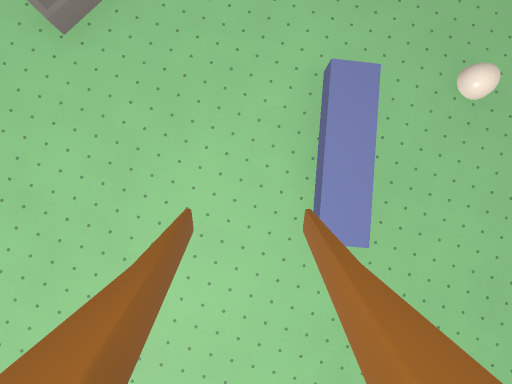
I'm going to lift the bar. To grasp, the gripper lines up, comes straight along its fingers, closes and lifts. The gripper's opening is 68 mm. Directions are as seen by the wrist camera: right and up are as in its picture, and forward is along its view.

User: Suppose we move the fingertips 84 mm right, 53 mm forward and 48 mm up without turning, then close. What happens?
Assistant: It's held firmly, and lifts cleanly.
